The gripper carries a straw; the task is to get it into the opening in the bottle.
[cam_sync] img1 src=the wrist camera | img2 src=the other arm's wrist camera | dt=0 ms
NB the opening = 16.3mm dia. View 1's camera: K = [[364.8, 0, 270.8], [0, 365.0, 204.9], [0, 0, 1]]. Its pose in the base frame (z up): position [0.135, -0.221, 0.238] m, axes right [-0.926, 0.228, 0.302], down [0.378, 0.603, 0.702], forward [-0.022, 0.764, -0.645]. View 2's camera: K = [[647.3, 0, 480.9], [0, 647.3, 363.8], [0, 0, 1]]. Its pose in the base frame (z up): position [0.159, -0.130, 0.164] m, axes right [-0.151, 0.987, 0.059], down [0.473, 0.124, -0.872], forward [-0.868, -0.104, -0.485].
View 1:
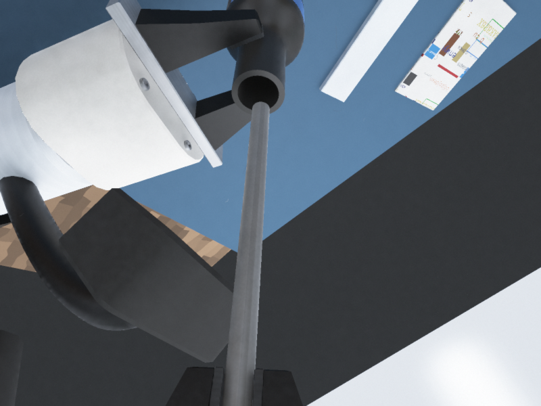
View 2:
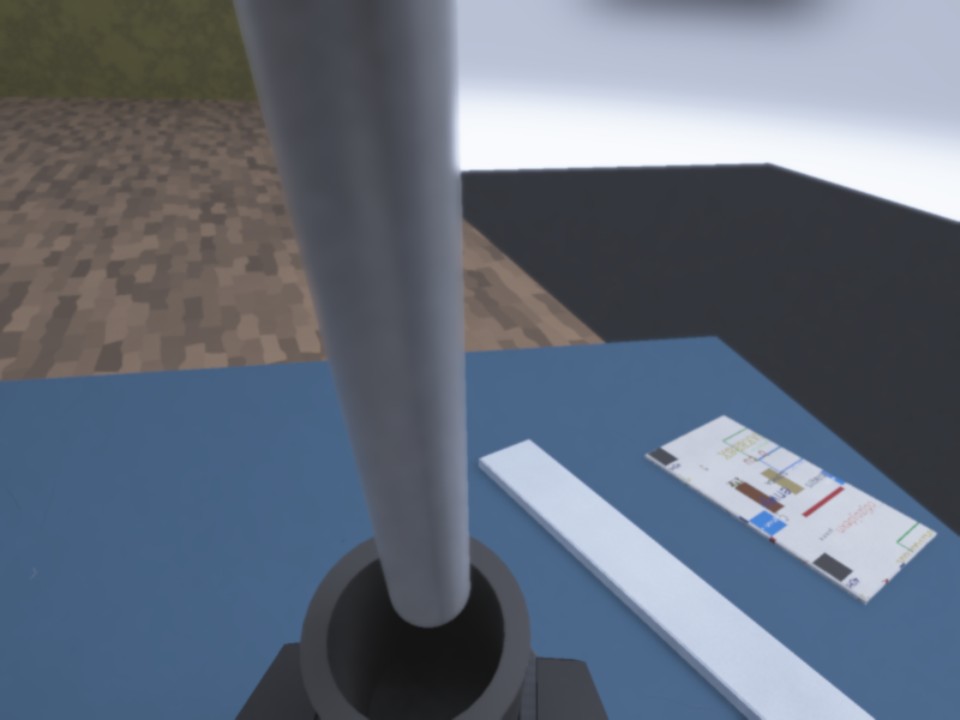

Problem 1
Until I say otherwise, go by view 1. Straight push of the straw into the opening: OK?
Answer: Yes. It's lined up and straight, so guide it straight in.
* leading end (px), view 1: (261, 109)
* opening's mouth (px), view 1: (258, 94)
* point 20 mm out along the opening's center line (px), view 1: (255, 127)
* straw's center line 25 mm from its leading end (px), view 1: (257, 155)
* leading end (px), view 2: (429, 586)
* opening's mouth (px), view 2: (416, 630)
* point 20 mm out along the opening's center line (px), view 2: (395, 528)
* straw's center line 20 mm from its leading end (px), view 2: (411, 453)
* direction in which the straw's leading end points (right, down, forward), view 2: [0.00, 0.66, 0.75]
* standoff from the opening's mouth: 8 mm
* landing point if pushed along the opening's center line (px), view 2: (434, 620)
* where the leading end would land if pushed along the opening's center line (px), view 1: (262, 96)

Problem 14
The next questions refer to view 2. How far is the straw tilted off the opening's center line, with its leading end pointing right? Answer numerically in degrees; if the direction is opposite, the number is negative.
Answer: 0.0

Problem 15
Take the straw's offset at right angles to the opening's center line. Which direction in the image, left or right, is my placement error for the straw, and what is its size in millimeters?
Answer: Right, 2 mm
